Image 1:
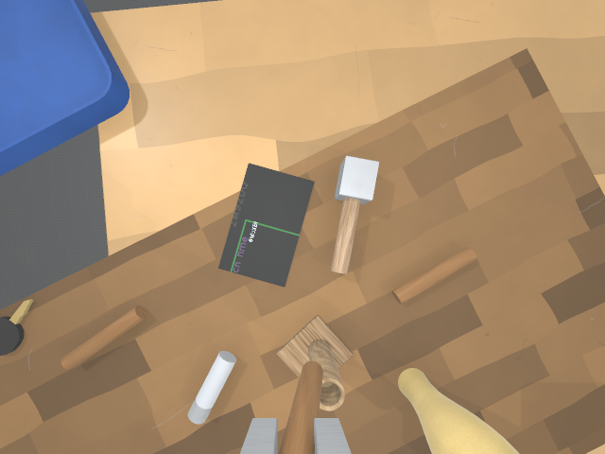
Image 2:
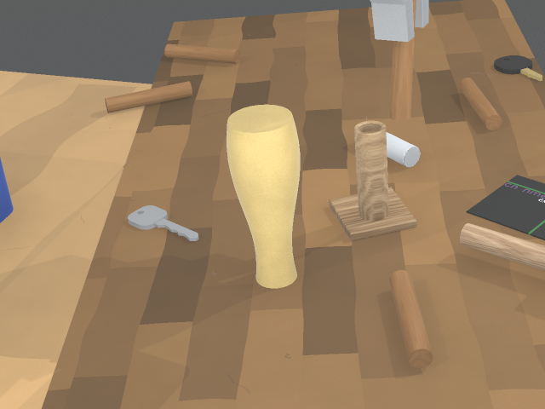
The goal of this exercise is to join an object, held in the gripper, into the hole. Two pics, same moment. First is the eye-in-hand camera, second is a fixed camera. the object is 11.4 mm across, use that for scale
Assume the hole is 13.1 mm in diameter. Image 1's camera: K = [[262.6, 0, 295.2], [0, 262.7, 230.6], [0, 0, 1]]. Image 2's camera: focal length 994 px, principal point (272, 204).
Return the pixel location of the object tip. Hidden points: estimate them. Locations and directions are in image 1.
(312, 371)
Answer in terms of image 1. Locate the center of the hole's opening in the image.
(329, 395)
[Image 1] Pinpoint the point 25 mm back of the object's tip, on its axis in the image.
(307, 400)
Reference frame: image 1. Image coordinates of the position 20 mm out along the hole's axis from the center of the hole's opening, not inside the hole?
(334, 420)
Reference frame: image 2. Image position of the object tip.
(400, 117)
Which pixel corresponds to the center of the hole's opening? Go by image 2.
(370, 127)
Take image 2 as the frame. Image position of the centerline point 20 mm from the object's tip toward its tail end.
(401, 82)
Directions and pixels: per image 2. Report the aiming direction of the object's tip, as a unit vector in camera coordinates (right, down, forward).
[0.01, 0.93, 0.38]
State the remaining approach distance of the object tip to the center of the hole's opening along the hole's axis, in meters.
0.0037 m
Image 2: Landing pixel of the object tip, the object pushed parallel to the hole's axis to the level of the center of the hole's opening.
(400, 123)
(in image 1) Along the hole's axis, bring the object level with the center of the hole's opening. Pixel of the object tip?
(312, 368)
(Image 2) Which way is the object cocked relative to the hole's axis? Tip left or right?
left
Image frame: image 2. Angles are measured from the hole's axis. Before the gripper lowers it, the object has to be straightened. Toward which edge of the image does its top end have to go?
Left
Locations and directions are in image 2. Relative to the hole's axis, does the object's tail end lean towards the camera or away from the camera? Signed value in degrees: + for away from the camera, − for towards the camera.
8
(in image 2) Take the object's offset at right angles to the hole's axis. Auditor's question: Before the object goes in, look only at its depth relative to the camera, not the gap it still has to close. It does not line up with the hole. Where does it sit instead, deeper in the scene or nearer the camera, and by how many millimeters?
Deeper in the scene, 2.7 mm
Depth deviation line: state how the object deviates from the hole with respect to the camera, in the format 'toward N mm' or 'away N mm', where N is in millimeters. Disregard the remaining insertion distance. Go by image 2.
away 2.7 mm
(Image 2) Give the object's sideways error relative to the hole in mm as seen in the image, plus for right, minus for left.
+16.9 mm
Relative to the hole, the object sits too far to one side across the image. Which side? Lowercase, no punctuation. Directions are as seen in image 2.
right
